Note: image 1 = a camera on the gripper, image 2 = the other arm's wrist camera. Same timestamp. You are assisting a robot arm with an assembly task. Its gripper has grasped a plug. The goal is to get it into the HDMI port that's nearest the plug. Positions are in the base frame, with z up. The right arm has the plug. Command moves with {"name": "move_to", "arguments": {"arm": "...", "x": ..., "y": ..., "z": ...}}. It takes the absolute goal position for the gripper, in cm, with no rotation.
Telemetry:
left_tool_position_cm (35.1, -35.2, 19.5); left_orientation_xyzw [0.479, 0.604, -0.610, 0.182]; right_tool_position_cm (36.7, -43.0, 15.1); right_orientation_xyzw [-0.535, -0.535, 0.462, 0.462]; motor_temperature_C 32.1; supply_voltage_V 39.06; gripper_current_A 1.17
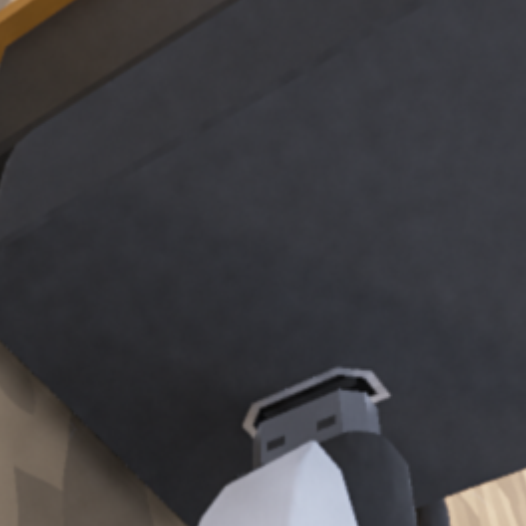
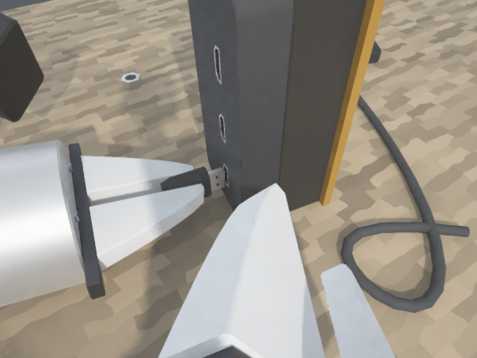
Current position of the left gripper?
(35.1, -35.2, 19.5)
